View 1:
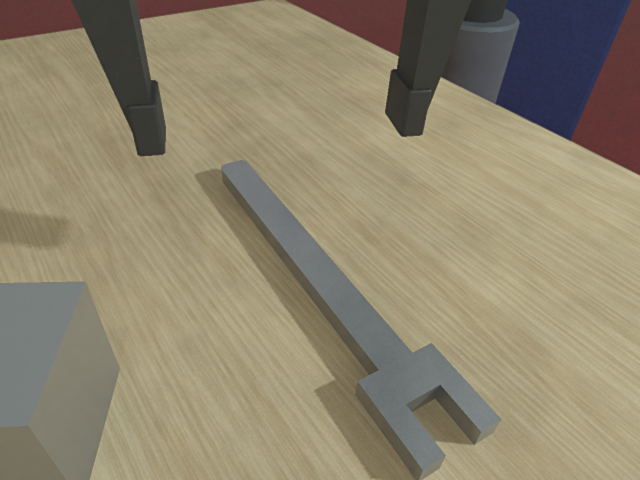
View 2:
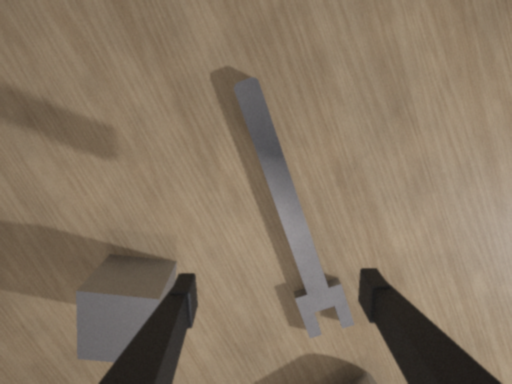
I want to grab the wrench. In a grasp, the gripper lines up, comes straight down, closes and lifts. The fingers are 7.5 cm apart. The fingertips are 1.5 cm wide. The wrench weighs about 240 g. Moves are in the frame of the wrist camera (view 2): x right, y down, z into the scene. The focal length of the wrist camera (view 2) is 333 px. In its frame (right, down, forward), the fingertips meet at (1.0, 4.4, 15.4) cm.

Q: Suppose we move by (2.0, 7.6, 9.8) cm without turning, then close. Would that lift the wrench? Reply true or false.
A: false

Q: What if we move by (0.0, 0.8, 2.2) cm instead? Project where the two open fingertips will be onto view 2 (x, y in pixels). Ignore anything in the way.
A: (204, 291) and (345, 287)

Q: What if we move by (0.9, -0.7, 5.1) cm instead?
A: (226, 254) and (348, 251)

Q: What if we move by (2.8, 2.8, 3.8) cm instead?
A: (257, 319) and (387, 315)

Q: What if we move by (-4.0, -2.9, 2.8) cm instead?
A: (132, 221) and (269, 217)

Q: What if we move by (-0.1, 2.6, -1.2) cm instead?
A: (189, 358) and (364, 353)

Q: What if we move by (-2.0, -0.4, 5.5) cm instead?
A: (180, 256) and (299, 253)

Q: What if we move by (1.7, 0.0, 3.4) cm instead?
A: (237, 272) and (369, 268)

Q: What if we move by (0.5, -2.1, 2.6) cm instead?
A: (213, 236) and (352, 232)
